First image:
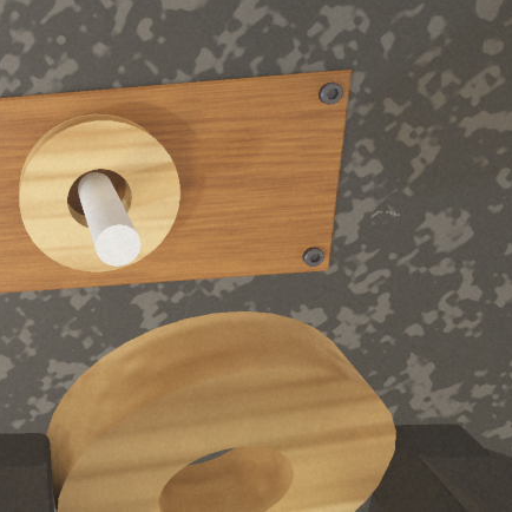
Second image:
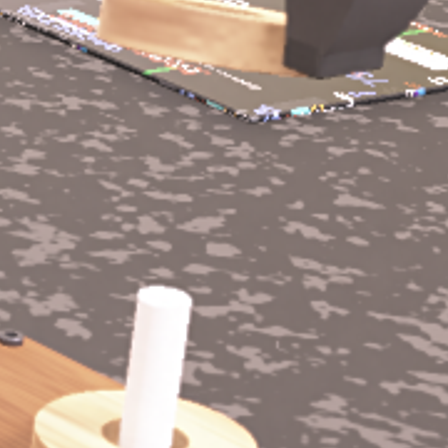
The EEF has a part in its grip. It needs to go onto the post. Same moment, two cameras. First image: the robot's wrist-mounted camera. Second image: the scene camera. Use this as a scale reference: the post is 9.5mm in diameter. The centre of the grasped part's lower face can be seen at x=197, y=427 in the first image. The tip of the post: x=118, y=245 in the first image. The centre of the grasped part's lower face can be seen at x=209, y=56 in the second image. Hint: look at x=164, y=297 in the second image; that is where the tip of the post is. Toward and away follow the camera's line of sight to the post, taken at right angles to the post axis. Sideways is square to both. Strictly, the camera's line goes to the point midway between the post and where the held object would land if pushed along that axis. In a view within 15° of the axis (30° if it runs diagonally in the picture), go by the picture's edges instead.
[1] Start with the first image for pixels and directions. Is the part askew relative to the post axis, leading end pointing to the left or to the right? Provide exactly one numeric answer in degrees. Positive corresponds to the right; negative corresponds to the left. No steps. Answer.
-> -2
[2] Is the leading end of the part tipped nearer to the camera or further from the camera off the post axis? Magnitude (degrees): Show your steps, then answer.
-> If it were straight, the part would be seen about 45° from end-on
It's seen about 57° from end-on
Its tail end leans 57 - 45 = 12° further from the camera, so its leading end points nearer to the camera
=> Nearer, 12°
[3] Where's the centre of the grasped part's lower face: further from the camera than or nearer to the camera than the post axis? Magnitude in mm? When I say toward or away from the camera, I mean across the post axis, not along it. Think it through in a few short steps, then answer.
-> The first image: leading end at x=197, y=427, post at x=118, y=245
The second image: leading end at x=209, y=56, post at x=164, y=297
Let g be the gap along the axis, d the offset away from the first image's camera, and s the offset to the right in the first image
s ≈ 0.6 mm
In the first image it looks 26.7 mm out along the axis: 0.45 g + 0.9 d - 0.01 s = 26.7
In the second image it looks 44.9 mm out along the axis: 0.93 g + 0.34 d + 0.13 s = 44.9
Solving: g = 45.7 mm, d = 6.8 mm
=> Further, 6.8 mm
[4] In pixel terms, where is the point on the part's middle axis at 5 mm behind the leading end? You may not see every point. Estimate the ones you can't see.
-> x=212, y=460
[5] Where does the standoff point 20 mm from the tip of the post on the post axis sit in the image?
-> x=137, y=292
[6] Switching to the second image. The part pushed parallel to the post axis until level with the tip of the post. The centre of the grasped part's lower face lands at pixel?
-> x=177, y=285
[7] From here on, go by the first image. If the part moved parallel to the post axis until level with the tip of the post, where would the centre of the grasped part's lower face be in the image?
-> x=132, y=272
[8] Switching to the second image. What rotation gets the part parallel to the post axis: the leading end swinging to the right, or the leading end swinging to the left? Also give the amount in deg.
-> Right, 3°
